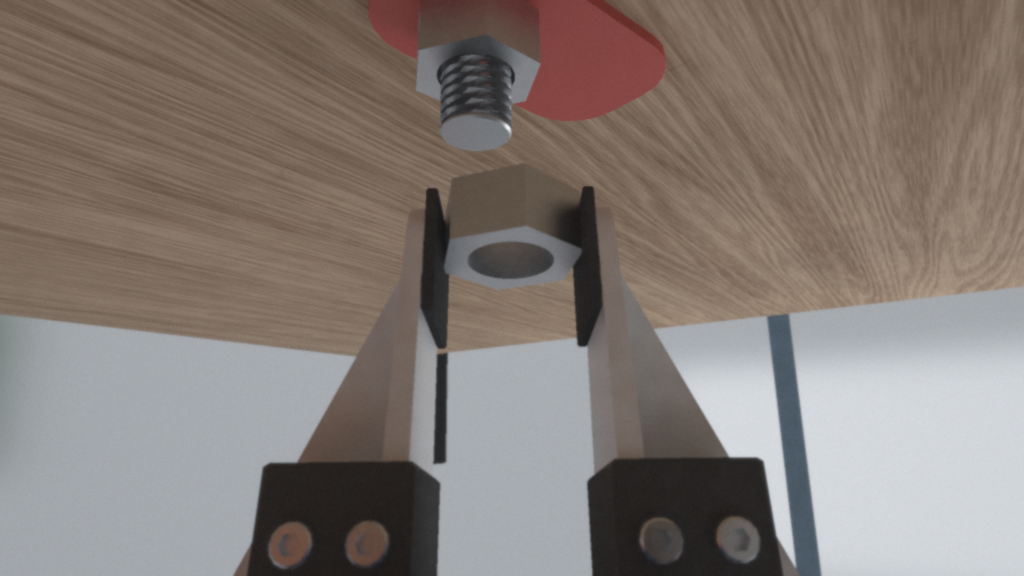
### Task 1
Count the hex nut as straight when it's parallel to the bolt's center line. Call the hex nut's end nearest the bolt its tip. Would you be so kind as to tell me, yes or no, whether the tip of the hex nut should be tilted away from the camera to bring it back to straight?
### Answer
No
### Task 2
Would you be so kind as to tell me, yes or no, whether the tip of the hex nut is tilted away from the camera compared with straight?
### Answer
Yes
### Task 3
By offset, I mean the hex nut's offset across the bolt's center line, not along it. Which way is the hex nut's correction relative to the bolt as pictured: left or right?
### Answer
Left
